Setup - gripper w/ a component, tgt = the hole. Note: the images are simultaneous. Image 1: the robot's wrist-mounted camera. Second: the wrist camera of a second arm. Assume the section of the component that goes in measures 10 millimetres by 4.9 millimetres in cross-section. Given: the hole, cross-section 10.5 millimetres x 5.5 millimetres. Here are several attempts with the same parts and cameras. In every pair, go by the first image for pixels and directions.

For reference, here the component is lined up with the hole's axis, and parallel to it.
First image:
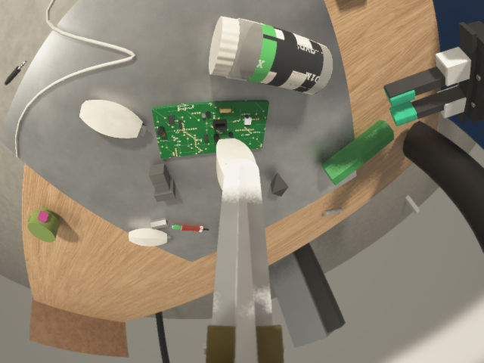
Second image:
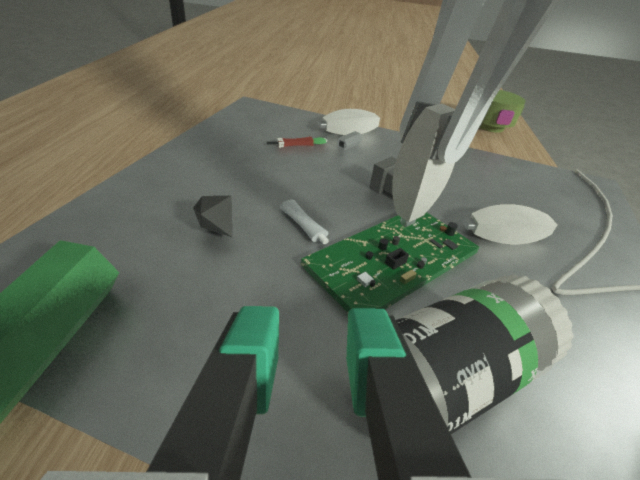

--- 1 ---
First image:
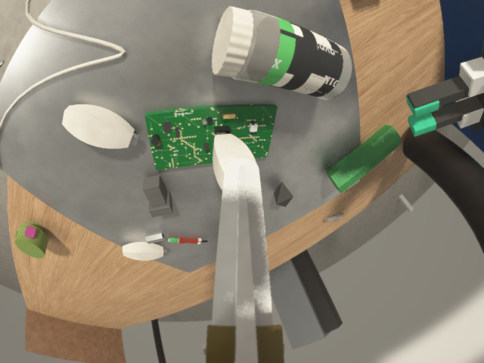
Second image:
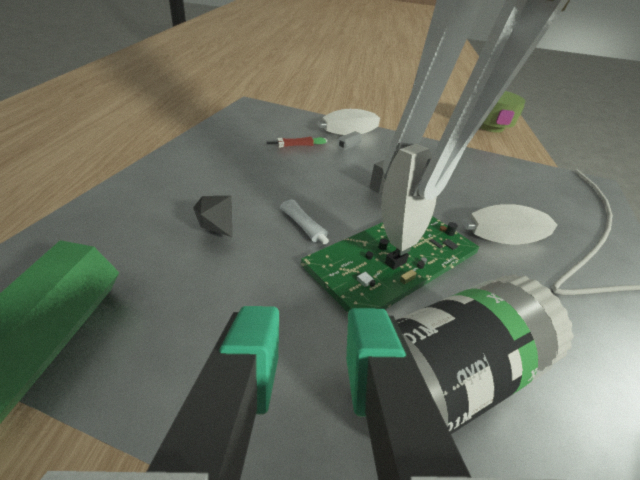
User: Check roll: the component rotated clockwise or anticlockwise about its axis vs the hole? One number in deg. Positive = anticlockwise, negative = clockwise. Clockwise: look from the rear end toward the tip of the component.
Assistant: -2.9
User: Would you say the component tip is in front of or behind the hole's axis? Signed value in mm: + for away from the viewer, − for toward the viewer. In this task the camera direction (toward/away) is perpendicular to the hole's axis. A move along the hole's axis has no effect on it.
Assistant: -2.0
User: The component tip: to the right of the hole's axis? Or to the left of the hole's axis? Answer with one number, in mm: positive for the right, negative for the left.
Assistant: -2.9
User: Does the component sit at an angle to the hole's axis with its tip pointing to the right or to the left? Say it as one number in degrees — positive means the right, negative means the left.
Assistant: -0.7
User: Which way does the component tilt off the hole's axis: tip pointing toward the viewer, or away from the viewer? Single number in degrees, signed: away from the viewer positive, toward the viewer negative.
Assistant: -8.4
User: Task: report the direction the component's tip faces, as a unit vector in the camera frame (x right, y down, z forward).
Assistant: [-0.33, -0.76, 0.56]
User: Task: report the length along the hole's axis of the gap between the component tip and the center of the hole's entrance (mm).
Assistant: 1.9 mm
